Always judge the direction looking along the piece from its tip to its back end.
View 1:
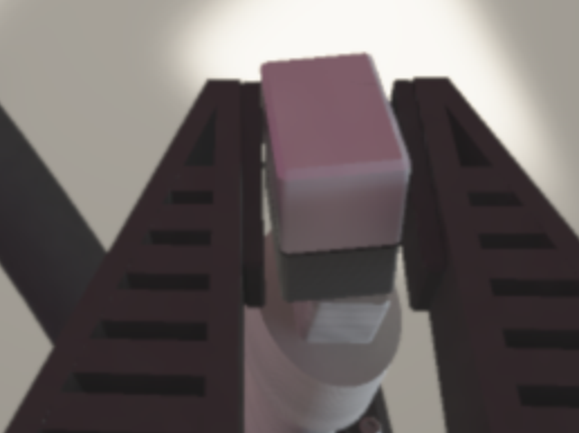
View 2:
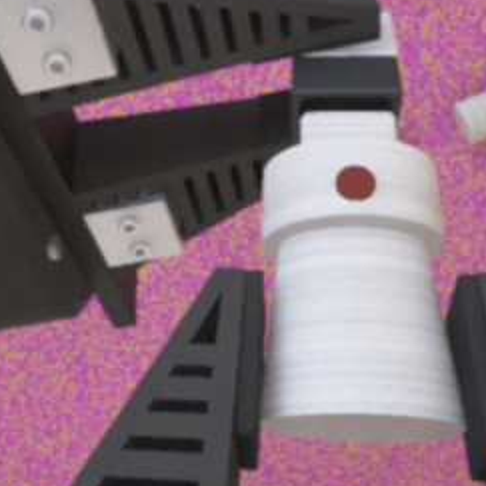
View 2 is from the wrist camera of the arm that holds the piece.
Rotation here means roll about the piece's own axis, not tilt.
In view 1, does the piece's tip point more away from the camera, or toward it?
toward
